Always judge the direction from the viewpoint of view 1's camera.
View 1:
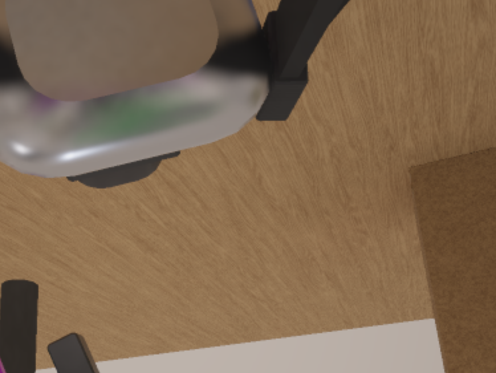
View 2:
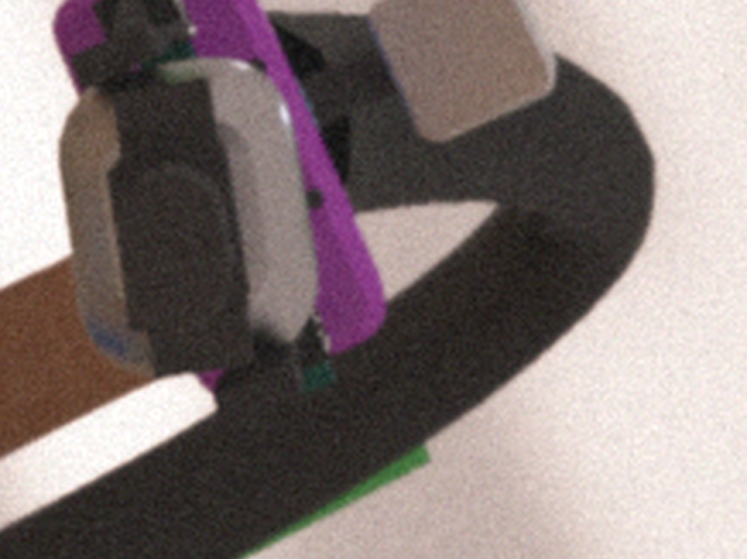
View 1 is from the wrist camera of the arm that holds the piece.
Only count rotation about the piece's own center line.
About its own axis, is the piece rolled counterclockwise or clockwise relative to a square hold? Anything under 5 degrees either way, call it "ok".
Counterclockwise
